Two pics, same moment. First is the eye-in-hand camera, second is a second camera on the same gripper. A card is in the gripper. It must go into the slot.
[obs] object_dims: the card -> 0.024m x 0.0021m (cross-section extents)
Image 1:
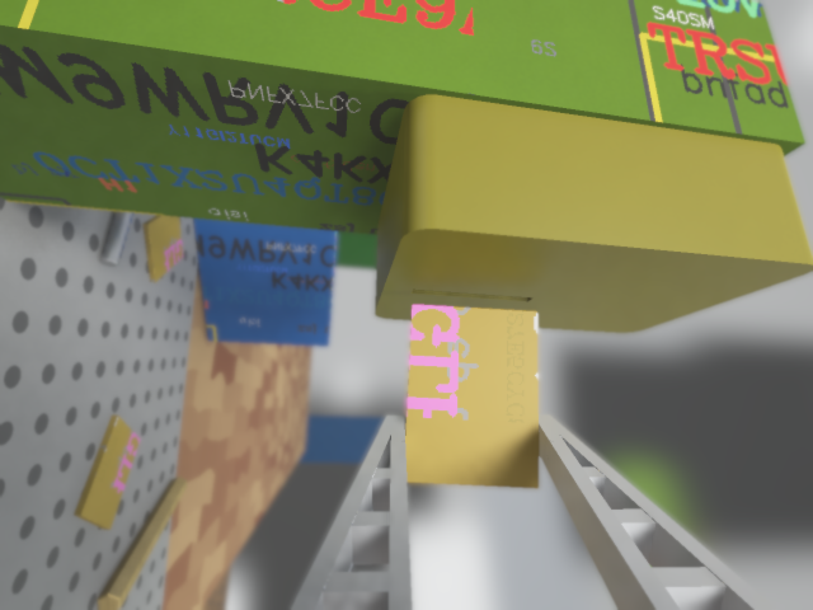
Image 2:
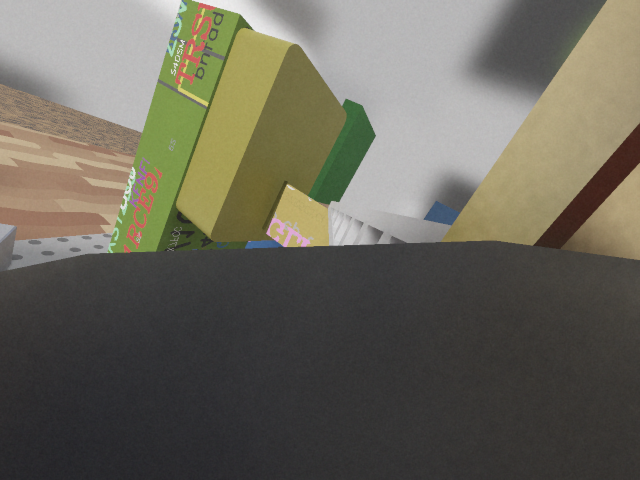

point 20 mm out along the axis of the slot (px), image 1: [476, 398]
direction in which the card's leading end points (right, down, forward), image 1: [0.05, -0.98, 0.20]
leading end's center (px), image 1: [474, 308]

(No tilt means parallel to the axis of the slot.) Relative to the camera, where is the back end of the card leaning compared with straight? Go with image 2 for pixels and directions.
Away from the camera

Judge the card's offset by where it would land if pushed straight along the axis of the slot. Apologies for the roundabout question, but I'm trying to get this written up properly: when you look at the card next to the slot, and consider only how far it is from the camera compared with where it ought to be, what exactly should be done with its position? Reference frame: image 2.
Move it farther from the camera

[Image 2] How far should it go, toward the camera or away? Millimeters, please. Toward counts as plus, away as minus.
-1.0 mm
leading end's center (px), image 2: [277, 209]
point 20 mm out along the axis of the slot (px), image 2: [308, 230]
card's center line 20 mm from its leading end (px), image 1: [471, 415]
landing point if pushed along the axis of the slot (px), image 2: [272, 206]

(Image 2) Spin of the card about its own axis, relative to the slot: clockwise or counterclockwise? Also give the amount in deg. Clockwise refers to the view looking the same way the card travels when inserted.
8° counterclockwise

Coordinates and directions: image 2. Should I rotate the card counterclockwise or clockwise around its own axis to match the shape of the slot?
clockwise
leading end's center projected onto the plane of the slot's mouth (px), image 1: [473, 293]
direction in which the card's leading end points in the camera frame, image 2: [-0.80, -0.54, 0.26]
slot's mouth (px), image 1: [472, 295]
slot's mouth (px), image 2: [274, 206]
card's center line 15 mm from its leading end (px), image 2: [304, 228]
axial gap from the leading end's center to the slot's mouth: 3.0 mm

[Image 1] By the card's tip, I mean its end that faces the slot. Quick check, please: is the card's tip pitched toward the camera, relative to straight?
Yes

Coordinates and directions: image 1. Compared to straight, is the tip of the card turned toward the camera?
Yes
